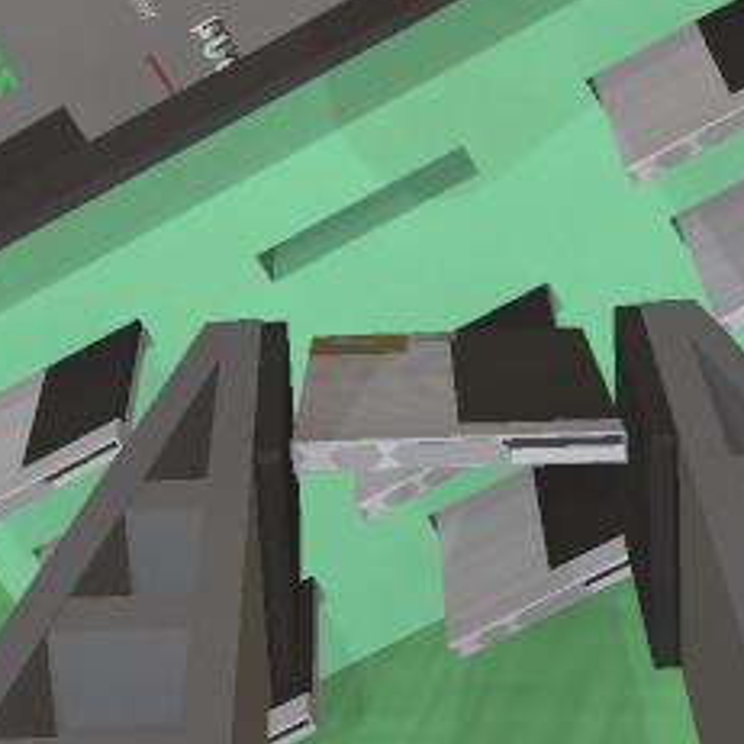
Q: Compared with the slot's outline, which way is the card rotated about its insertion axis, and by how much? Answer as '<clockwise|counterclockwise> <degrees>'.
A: clockwise 27
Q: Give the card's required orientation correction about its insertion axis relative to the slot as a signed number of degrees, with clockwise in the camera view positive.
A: -27°
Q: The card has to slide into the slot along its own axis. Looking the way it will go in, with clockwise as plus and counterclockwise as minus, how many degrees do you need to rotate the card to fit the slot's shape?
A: -27°
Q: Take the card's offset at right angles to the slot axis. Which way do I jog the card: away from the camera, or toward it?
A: away
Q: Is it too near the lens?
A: Yes
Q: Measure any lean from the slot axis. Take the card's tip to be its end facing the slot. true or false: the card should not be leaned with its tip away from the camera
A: true
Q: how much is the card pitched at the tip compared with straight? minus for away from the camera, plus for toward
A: -19°
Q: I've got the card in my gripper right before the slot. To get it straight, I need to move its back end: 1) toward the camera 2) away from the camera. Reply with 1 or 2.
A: 2
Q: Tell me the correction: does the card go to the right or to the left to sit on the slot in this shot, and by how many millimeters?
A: To the left, 6.9 millimeters
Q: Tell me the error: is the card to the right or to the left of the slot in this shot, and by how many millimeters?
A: To the right, 6.9 millimeters
